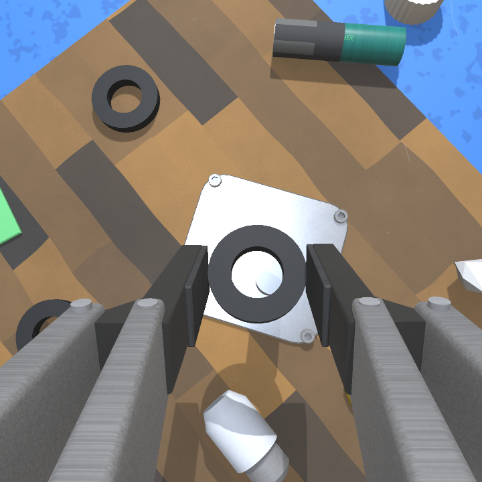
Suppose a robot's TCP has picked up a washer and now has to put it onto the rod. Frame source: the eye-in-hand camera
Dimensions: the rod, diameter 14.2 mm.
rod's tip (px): (272, 276)
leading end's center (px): (257, 275)
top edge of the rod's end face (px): (272, 259)
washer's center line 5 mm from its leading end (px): (257, 272)
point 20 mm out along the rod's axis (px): (274, 273)

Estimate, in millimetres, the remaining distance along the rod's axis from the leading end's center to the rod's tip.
Can't tell exactly from nearly end-on: probably 6 to 24 mm. A look from the side would help.
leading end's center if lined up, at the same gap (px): (274, 274)
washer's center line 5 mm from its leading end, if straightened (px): (257, 274)
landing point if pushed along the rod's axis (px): (257, 277)

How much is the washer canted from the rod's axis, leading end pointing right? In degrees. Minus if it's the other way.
-1

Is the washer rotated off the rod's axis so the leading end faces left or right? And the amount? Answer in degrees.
1 degree left

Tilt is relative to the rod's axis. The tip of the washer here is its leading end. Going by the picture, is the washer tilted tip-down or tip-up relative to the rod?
tip-down

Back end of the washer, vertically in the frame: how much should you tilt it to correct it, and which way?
8°, down

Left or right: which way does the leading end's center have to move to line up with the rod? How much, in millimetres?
6.3 mm right

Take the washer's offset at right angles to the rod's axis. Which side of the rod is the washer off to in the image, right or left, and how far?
Left, 6.3 mm

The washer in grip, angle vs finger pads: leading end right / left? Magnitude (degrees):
1 degree left
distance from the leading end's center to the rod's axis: 6.3 mm
